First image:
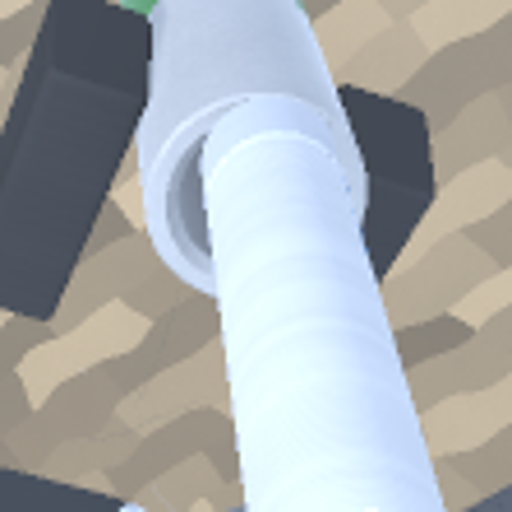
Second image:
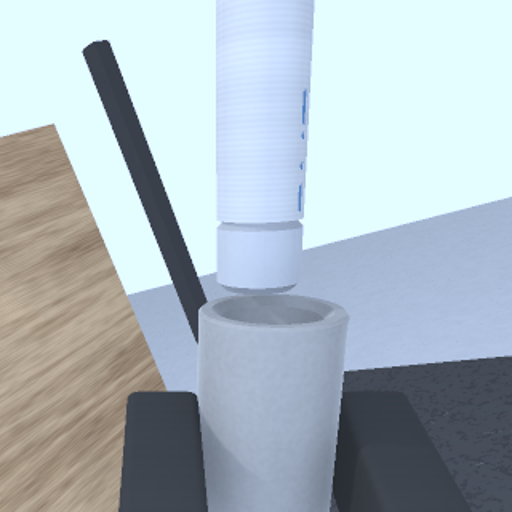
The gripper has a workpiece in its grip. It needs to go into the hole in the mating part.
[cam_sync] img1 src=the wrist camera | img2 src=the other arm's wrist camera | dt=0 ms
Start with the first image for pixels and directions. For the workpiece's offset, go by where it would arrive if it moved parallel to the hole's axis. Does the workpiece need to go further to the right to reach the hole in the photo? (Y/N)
N
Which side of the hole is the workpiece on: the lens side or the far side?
the lens side
